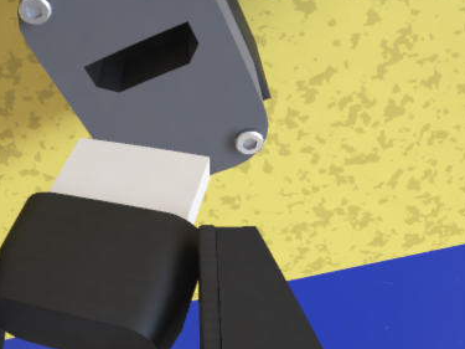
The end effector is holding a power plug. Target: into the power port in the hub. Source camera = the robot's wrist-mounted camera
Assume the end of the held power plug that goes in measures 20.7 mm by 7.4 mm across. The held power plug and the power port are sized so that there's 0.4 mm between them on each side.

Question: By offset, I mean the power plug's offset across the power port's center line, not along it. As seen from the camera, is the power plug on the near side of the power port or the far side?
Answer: far
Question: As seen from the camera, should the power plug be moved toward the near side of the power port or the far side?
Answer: near
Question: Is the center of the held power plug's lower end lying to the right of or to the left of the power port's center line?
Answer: Right
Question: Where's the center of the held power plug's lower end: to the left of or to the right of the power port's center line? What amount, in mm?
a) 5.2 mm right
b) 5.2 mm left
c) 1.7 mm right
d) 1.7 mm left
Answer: c
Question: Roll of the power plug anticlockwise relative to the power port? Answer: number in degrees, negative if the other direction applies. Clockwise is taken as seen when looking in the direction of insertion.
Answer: -23
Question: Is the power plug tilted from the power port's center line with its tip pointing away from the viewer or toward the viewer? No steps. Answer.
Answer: Toward
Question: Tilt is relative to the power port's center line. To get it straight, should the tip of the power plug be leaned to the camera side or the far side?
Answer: Lean it 10° to the far side.
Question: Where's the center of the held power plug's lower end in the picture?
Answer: (145, 162)
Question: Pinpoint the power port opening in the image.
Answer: (144, 61)
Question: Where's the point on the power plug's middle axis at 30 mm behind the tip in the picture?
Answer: (72, 326)
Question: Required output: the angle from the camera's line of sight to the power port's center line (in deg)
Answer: 26 degrees
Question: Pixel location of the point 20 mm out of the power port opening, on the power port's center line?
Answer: (138, 116)
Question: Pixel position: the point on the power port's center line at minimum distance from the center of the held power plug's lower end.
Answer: (136, 135)
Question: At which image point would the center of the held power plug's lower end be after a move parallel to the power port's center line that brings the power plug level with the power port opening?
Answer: (151, 84)
